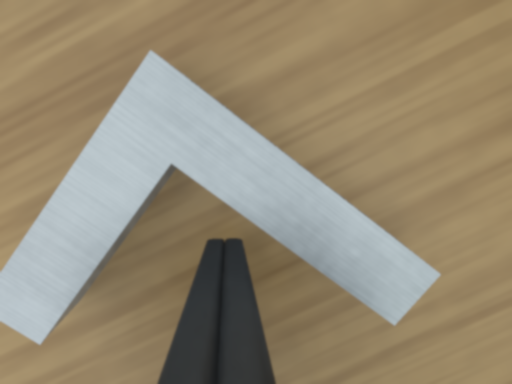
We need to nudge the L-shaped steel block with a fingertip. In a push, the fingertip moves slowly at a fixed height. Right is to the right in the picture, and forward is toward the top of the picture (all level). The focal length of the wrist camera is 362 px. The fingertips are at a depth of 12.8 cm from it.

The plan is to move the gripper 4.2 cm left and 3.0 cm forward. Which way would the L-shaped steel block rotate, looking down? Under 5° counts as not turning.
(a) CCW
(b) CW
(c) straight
b

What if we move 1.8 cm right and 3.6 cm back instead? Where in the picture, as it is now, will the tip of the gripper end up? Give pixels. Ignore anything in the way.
(274, 335)

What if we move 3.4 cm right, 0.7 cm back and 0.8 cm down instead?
(315, 253)

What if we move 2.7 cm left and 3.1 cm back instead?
(154, 324)

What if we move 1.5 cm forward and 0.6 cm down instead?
(226, 201)

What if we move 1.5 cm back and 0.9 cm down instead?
(227, 274)

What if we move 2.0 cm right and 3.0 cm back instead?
(280, 321)

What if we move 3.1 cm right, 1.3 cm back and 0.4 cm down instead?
(309, 274)
